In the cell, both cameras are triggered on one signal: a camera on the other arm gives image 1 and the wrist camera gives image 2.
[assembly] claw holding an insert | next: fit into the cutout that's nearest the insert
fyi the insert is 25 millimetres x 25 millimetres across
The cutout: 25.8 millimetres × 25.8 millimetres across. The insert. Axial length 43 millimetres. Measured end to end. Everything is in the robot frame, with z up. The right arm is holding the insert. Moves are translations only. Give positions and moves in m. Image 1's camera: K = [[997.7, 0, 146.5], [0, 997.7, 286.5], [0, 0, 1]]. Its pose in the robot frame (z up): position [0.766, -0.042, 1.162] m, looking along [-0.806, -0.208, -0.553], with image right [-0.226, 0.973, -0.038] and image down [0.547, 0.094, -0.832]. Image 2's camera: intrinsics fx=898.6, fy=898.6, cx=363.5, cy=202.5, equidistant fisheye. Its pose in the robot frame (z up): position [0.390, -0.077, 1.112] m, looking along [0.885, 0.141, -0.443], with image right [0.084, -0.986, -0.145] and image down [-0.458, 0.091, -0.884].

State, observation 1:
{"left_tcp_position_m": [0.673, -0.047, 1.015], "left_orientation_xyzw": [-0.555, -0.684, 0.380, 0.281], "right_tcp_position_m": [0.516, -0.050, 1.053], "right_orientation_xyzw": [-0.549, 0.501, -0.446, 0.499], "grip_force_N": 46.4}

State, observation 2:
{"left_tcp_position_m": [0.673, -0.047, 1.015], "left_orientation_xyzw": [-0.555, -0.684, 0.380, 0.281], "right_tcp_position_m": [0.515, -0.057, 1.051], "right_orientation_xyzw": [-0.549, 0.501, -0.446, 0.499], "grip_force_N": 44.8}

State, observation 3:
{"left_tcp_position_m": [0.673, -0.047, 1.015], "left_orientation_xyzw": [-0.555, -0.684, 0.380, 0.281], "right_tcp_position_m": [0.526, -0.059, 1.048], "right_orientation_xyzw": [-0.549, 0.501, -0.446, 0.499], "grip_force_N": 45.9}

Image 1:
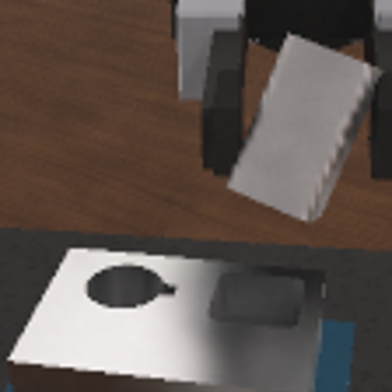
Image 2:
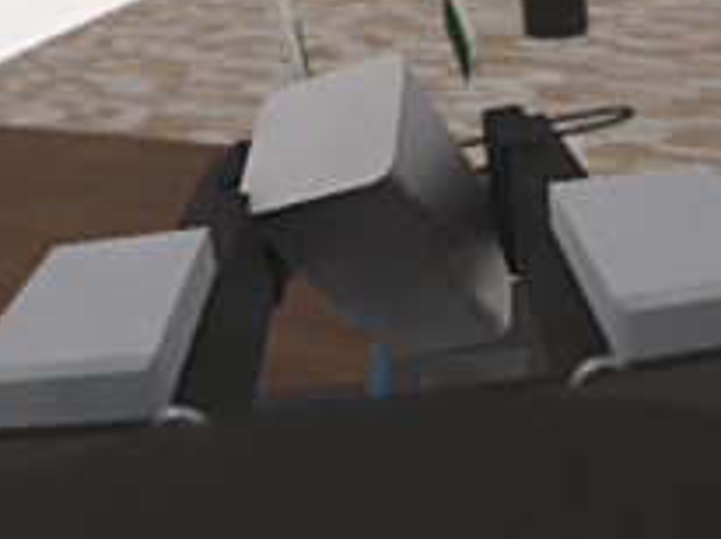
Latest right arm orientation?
[-0.549, 0.501, -0.446, 0.499]

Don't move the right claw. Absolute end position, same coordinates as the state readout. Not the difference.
[0.526, -0.059, 1.048]
